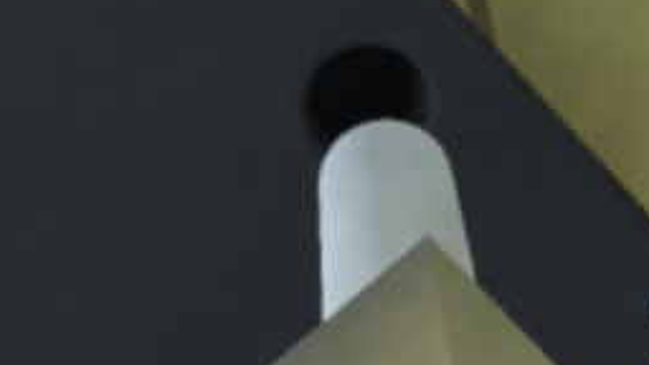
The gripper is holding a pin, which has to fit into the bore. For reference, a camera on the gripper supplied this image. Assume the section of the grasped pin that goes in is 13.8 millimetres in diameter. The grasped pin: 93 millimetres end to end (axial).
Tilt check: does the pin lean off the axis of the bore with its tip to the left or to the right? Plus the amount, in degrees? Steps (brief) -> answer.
Tip at (385, 177)
30 mm back along its center line: (399, 294)
If it were straight, that would be at (424, 258)
The difference has a component of 23.5 px to the left
At about 11.06 px/mm, that's 23.5 / 11.06 = 2.1 mm
Its back end leans asin(2.1 / 30) = 4° that way, so its tip points to the right
Answer: right, 4°
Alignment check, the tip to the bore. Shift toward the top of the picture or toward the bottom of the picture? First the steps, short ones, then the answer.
Tip at (385, 177), bore at (370, 107)
Gap along the axis ≈ 14.6 mm
Pushed straight in, it lands at (370, 146)
Its miss has a component of 38.9 px toward the bottom of the picture
Scale that way ≈ 8.67 px/mm
Offset = 38.9 / 8.67 = 4.5 mm
Answer: up
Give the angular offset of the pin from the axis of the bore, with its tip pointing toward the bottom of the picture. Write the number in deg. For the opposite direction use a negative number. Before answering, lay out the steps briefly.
Tip at (385, 177)
30 mm back along its center line: (399, 294)
If it were straight, that would be at (424, 258)
The difference has a component of 35.7 px toward the bottom of the picture
At about 10.74 px/mm, that's 35.7 / 10.74 = 3.3 mm
Its back end leans asin(3.3 / 30) = 6° that way, so its tip points toward the top of the picture
Answer: -6
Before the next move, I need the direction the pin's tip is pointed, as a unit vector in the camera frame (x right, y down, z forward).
[-0.02, -0.28, 0.96]
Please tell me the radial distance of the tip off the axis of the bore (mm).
4.5 mm
